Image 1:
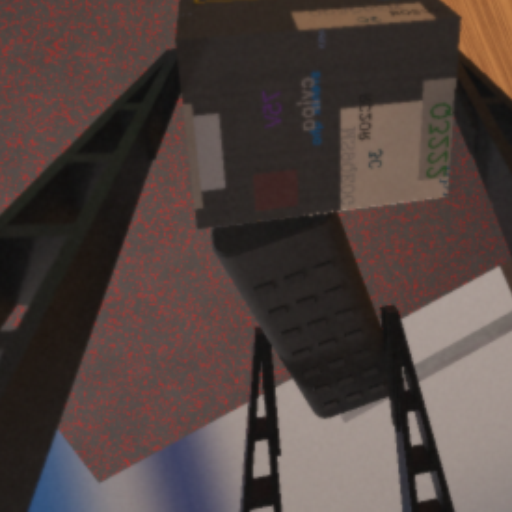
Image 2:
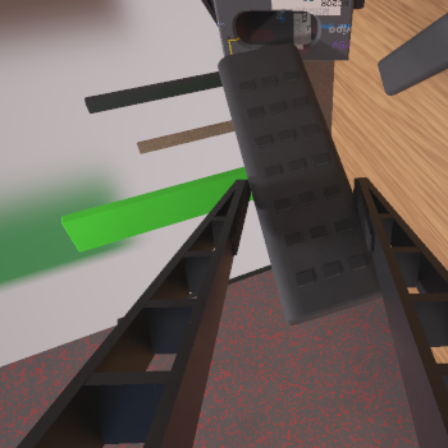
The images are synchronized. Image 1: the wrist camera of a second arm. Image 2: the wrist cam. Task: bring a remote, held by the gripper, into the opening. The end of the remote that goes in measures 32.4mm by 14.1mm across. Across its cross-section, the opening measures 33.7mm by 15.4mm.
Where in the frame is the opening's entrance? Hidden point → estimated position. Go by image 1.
(299, 173)

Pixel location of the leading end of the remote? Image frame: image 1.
(270, 217)

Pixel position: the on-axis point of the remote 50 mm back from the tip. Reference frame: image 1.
(319, 316)

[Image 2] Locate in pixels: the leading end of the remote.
(258, 60)

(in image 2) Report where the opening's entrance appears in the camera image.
(277, 30)

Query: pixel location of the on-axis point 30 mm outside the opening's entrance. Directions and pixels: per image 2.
(274, 77)

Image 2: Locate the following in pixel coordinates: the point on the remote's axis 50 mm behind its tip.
(293, 168)

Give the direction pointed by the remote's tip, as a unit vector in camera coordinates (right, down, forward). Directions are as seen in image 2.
[-0.30, -0.87, 0.40]

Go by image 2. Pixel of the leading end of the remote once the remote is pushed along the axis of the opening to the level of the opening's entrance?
(260, 38)

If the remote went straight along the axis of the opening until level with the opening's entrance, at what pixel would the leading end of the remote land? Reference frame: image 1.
(268, 167)

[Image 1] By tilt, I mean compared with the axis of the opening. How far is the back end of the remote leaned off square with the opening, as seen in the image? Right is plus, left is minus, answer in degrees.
15°

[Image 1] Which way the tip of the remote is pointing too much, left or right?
It points too much to the left.

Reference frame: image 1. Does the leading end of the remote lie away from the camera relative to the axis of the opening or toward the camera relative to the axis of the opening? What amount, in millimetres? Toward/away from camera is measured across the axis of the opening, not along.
away, 3 mm

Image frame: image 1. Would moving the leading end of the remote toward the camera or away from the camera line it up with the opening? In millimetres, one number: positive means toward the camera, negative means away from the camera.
3

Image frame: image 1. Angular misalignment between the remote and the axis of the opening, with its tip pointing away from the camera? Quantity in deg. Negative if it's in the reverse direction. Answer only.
-14

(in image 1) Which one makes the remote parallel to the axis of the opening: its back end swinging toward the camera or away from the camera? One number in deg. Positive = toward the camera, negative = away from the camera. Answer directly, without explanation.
14

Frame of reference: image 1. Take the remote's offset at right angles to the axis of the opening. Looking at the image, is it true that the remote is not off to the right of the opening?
Yes

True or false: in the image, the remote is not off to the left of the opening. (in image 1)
False

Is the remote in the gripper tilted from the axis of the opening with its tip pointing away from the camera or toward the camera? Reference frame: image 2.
toward
